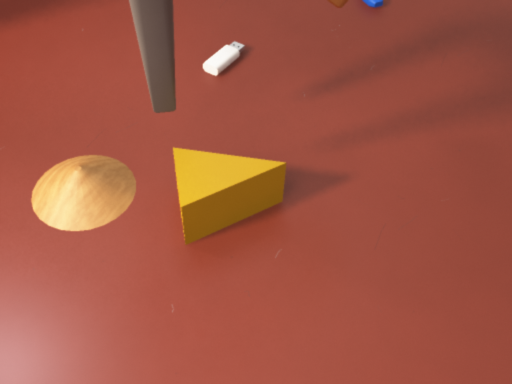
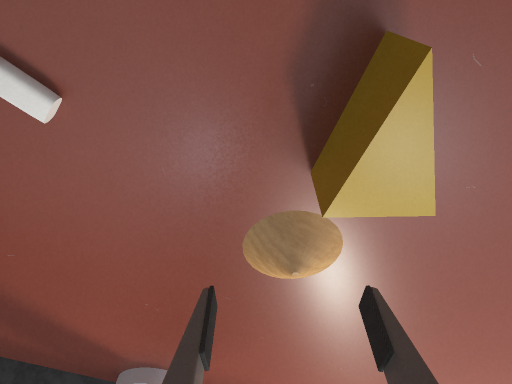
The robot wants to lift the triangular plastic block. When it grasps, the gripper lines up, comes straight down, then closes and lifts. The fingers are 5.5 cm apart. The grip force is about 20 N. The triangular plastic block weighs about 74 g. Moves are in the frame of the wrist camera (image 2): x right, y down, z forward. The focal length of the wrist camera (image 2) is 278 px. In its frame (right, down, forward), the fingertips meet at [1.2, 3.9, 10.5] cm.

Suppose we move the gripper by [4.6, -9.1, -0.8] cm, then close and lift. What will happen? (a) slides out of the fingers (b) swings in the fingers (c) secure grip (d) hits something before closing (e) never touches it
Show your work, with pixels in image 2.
Open fingertips: [344, 43] and [504, 41]
Their height above the table: 3.3 cm
Way in: clear.
The fingers overlap it by 0.8 cm from their tips.
Width at the pads: 0.4 cm
Once gripped, the pads press on it about 20° from head-on.
Weight: about 74 g
Center of mass: [376, 151], 4.6 cm horizontally from the middle of where it's gripped
The pads can hold that.
Answer: c
